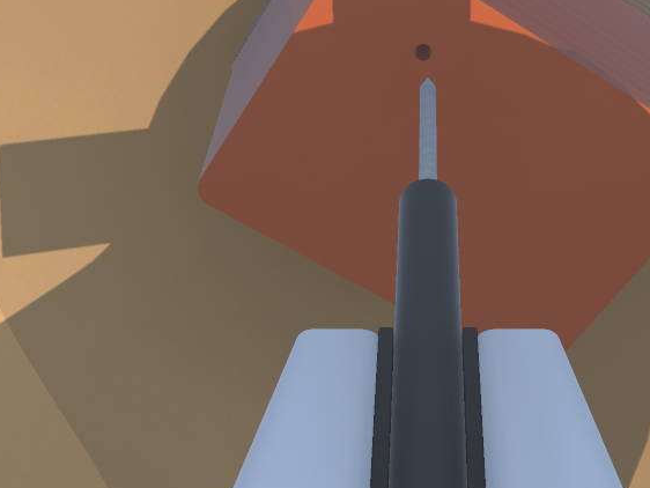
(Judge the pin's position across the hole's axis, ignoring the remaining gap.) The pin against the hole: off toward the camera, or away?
away

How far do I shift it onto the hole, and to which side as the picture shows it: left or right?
0.6 mm to the left

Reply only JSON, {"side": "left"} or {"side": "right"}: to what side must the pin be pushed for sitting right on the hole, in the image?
{"side": "left"}
